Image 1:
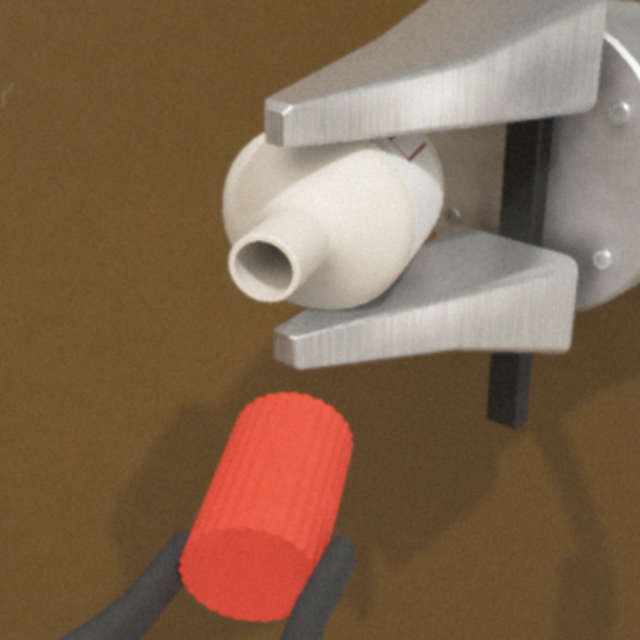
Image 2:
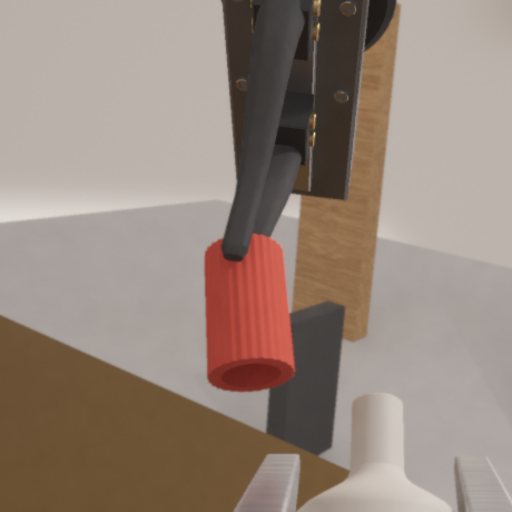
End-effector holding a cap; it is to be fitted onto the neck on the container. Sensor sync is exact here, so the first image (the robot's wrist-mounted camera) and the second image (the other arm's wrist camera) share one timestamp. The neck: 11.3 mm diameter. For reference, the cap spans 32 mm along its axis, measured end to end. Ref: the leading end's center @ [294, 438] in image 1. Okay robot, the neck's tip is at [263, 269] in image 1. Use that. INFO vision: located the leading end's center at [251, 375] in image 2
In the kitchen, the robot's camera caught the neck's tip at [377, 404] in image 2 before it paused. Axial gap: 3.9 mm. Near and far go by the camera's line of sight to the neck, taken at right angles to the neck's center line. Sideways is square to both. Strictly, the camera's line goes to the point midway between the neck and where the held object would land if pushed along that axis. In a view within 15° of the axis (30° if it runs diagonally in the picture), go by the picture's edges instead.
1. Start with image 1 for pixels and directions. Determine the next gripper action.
Tilt the cap's tail end 11 degrees left and 3 degrees towards the camera, pivoting on its leading end. Move the cap 20.8 mm left and 19.2 mm towards the camera. Then push it straight on.
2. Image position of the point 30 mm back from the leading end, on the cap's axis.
[252, 568]
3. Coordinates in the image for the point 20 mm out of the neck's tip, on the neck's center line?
[212, 315]
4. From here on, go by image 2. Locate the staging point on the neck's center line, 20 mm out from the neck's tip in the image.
[378, 327]
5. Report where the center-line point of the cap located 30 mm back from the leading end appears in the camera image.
[244, 260]
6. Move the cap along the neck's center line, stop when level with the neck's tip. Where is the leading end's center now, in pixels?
[249, 391]
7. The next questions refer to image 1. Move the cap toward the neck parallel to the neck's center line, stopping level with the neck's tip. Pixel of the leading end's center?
[302, 427]
